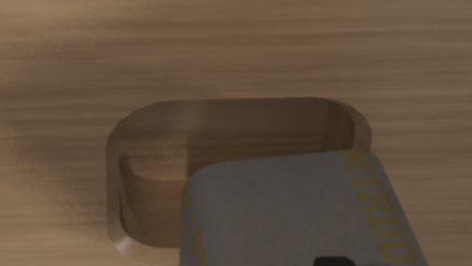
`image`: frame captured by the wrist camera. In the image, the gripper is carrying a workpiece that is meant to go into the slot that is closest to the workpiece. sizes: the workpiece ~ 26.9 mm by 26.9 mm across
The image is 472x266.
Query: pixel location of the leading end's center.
(277, 224)
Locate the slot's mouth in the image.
(234, 188)
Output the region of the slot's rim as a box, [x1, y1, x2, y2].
[118, 105, 366, 260]
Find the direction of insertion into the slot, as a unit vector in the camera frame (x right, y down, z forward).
[-0.03, -0.61, 0.79]
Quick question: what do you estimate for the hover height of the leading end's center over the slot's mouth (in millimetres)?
3.7
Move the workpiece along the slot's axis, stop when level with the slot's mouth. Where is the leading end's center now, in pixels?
(273, 202)
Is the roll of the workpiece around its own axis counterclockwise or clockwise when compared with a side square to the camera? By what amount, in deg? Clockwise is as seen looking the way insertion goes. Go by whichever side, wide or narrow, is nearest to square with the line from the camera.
16° clockwise
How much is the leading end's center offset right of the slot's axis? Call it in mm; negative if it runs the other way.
4.9
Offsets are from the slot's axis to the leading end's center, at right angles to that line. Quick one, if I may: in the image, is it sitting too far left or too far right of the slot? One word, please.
right
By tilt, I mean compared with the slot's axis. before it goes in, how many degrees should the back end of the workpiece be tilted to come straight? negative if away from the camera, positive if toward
-2°
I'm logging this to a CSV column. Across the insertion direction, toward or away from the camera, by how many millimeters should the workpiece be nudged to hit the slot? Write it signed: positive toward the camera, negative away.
4.2
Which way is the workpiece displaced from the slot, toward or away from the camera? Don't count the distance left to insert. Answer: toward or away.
away
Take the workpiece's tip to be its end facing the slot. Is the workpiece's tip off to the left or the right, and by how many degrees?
The left, 6°
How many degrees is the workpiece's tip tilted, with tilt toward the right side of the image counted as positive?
-6°
